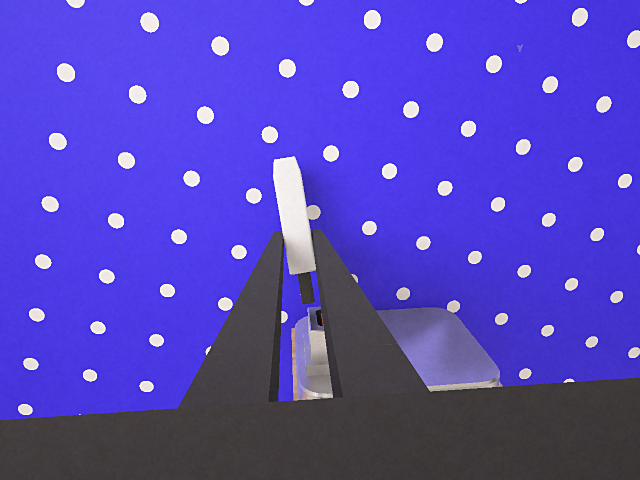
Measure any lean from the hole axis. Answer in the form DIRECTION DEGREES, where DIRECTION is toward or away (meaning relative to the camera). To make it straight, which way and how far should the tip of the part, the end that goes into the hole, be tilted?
away 15
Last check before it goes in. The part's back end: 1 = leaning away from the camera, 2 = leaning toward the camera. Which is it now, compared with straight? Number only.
1
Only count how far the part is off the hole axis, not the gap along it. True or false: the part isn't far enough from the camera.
False
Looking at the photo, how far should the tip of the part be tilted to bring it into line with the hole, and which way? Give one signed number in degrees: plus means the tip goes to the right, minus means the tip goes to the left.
-7°
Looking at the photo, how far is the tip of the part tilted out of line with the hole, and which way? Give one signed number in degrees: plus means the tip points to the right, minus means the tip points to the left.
7°
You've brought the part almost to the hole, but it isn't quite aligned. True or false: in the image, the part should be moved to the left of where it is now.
False
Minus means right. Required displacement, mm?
-5 mm
